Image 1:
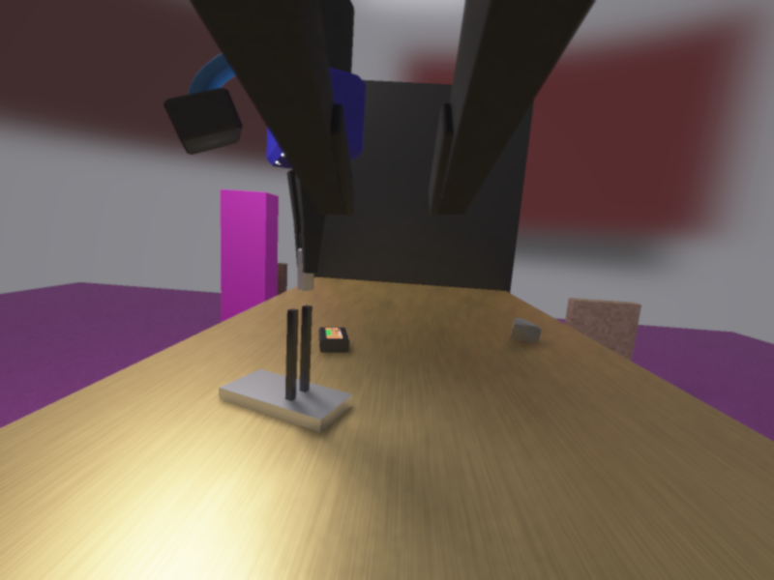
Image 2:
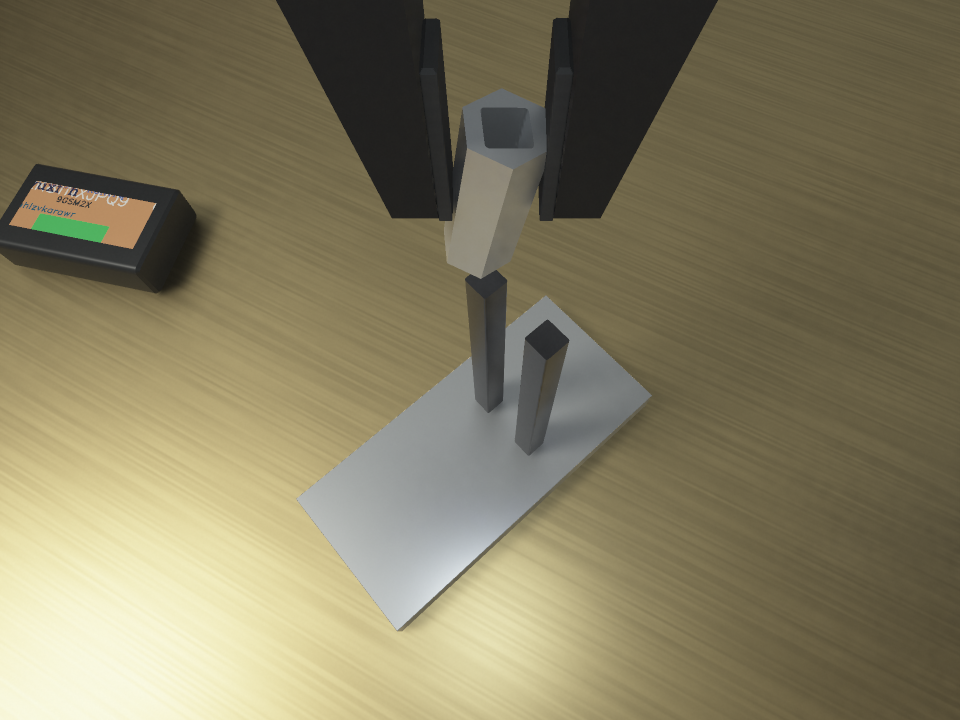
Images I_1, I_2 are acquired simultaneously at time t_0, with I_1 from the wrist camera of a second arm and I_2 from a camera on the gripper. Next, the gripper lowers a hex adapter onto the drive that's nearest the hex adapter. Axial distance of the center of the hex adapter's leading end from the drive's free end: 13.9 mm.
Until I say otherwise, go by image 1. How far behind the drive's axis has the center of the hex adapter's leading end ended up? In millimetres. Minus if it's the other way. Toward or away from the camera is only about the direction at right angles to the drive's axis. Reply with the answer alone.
1.2
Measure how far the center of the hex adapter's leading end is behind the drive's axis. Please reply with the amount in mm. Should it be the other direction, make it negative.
1.2
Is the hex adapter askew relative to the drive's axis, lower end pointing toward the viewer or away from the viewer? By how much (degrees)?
Away, 9.3°
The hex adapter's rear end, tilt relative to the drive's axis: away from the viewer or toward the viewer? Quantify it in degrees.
Toward, 9.3°
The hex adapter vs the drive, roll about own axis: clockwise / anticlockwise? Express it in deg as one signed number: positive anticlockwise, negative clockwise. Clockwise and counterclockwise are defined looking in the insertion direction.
-35.3
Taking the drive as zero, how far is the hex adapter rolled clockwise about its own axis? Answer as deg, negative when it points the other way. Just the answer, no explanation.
35.3
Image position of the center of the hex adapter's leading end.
(305, 288)
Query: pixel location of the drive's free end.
(307, 306)
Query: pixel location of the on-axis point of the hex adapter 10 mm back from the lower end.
(306, 276)
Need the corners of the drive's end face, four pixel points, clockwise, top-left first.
(301, 306), (306, 304), (312, 306), (308, 307)
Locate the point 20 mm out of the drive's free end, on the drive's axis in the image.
(307, 281)
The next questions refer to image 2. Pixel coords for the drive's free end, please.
(486, 280)
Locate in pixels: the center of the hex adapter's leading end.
(476, 246)
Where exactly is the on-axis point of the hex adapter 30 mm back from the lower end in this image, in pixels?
(504, 137)
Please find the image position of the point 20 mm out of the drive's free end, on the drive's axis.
(484, 221)
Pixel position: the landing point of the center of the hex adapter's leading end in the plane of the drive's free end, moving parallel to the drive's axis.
(478, 284)
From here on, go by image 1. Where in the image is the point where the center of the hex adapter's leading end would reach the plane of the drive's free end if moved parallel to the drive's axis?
(305, 305)
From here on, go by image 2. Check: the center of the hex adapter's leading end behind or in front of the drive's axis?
In front
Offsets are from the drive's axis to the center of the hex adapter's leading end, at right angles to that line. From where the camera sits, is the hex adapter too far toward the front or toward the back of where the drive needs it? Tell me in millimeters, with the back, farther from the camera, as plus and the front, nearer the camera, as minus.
-1.0 mm
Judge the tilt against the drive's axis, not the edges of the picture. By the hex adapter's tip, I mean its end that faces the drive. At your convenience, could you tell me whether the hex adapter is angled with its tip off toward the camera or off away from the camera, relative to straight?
Away
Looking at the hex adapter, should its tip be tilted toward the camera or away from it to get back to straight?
toward
